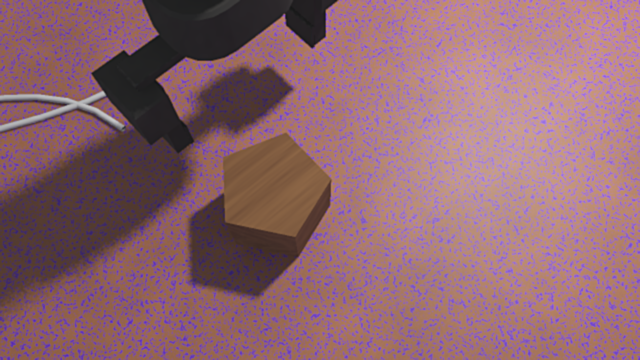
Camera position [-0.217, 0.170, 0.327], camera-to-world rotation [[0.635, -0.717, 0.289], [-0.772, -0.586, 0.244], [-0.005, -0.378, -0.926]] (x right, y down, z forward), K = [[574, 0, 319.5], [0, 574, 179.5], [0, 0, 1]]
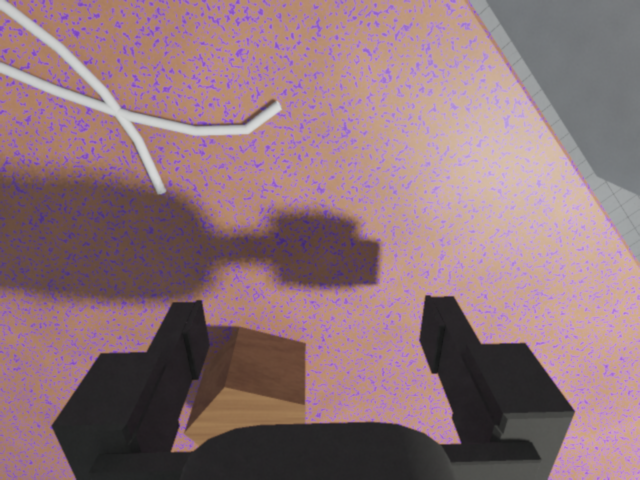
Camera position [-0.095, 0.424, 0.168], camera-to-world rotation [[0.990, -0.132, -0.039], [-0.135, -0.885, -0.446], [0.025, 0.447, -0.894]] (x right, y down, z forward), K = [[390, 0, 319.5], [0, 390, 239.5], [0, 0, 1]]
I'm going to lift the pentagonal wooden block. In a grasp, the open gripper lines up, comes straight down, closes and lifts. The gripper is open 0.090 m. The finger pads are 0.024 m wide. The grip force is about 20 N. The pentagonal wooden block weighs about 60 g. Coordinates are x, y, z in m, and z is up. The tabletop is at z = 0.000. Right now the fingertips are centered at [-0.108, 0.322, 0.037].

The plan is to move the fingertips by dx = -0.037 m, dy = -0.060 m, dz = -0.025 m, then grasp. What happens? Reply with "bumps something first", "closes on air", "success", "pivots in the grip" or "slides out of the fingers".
success

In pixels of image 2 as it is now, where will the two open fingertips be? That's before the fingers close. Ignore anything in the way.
[180, 387] and [345, 383]

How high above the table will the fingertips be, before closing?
0.012 m
